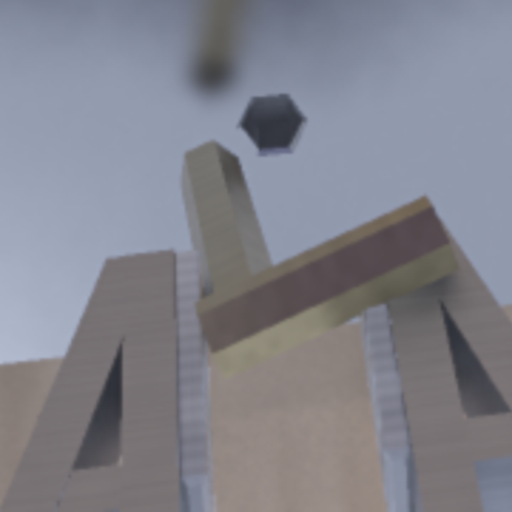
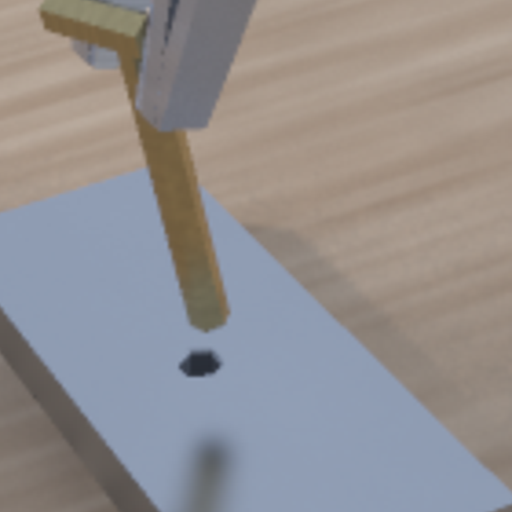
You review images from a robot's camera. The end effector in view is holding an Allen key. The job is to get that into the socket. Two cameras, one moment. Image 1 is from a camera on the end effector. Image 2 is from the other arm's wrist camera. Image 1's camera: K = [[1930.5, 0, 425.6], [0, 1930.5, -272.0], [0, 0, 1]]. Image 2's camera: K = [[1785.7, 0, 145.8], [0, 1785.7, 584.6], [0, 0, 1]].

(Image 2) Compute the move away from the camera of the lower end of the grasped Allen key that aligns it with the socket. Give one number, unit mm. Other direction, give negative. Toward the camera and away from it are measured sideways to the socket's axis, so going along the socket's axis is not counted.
+4.7

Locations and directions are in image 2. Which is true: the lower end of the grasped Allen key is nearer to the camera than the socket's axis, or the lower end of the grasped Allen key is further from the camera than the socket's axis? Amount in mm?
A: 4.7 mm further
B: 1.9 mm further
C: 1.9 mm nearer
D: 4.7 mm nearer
D

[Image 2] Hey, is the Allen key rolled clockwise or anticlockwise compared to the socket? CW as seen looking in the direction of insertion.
Anticlockwise

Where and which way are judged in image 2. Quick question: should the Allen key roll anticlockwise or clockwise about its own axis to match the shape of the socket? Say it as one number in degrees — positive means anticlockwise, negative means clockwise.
-17

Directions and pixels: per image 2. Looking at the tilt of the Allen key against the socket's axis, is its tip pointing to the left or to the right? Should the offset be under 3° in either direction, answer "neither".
Right

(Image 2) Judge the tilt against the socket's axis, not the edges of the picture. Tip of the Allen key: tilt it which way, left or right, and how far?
10° to the left
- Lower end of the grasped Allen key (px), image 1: (209, 169)
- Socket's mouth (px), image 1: (272, 125)
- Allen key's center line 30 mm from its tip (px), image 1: (240, 295)
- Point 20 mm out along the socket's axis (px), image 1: (278, 238)
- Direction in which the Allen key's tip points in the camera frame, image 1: [-0.17, -0.02, 0.98]
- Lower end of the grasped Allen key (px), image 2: (210, 321)
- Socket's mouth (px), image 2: (199, 362)
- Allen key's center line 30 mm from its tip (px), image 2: (148, 78)
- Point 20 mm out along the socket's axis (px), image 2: (194, 213)
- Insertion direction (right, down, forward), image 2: [0.05, 0.71, 0.70]
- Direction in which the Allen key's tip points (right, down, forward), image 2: [0.23, 0.70, 0.68]
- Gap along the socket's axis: 9.2 mm
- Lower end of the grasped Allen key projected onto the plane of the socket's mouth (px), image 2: (212, 387)
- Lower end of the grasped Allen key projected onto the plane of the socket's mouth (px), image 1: (210, 121)

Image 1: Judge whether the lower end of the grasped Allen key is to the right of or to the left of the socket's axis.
Left

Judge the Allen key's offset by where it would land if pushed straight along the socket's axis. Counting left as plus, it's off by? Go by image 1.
4.9 mm

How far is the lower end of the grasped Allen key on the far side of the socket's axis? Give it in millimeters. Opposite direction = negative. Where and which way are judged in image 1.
-0.5

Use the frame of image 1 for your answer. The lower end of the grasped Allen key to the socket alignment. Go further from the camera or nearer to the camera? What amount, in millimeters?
Further, 0.5 mm
